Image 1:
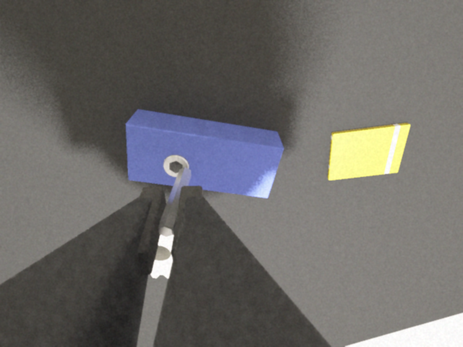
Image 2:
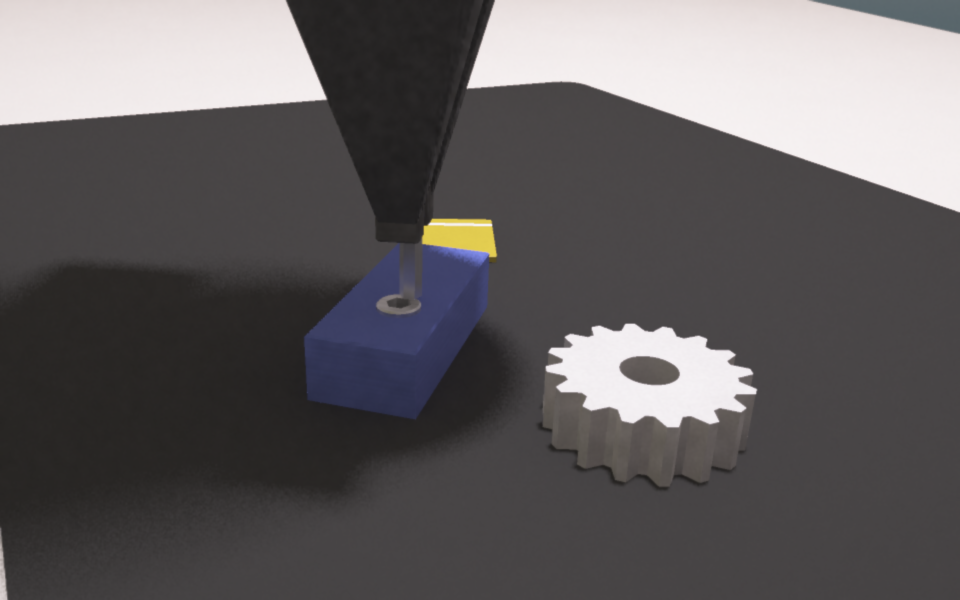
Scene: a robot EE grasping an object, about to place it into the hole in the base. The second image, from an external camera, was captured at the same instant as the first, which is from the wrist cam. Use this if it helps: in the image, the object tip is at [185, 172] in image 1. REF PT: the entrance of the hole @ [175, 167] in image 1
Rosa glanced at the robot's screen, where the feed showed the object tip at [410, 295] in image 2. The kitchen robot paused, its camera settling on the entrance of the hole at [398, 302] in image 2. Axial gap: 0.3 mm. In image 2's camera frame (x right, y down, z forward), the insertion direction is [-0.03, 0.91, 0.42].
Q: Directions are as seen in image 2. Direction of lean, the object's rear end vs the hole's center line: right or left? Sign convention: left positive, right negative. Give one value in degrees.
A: 0
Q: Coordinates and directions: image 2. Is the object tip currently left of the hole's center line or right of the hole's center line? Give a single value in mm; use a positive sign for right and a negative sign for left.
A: 2.7
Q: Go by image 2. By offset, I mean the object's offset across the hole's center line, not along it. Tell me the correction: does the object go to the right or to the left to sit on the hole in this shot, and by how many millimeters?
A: To the left, 2.7 millimeters
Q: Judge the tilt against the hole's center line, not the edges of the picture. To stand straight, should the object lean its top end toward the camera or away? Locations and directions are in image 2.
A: away
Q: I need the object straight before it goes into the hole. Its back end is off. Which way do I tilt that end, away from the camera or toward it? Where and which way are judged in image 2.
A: Away from the camera.
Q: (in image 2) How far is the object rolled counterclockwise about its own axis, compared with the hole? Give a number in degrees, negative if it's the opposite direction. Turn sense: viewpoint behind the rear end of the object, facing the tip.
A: 9
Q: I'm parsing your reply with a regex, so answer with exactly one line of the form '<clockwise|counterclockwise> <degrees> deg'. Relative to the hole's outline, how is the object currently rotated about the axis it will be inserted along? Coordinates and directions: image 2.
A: counterclockwise 9 deg
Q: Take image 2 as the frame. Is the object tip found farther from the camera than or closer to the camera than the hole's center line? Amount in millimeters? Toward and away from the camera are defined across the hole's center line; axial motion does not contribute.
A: farther, 3.2 mm
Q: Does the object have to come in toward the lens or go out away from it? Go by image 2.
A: in
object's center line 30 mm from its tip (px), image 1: [166, 229]
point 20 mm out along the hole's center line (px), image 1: [165, 200]
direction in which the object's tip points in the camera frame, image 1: [0.04, -0.56, 0.83]
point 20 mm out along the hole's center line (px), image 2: [398, 217]
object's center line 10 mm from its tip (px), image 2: [411, 255]
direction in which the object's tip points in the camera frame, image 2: [-0.04, 0.88, 0.47]
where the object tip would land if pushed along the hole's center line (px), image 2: [410, 297]
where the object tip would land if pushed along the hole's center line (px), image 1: [185, 171]
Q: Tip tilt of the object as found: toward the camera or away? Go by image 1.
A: As found, the tip is tilted 2° toward the camera.
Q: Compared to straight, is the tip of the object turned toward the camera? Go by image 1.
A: Yes
